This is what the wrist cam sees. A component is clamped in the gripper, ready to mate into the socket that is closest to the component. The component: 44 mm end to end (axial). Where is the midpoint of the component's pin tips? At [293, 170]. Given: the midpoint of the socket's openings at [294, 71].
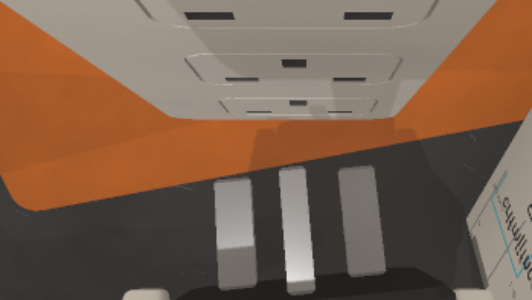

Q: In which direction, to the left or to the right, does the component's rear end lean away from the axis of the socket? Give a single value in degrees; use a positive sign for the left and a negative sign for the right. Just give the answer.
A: -5
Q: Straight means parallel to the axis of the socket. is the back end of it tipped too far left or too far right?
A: right
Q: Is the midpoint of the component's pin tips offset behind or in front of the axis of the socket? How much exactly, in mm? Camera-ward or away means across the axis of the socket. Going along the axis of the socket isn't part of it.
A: 13.0 mm in front
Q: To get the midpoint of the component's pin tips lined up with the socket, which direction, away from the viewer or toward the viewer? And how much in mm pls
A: 13.0 mm away
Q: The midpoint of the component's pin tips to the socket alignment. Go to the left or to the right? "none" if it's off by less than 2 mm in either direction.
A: none
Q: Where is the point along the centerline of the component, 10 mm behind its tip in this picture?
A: [298, 234]
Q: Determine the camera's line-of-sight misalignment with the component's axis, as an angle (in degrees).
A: 87
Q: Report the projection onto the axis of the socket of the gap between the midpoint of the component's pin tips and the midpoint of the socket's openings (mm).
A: 19.0
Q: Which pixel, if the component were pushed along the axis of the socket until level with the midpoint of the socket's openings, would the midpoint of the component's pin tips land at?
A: [294, 57]
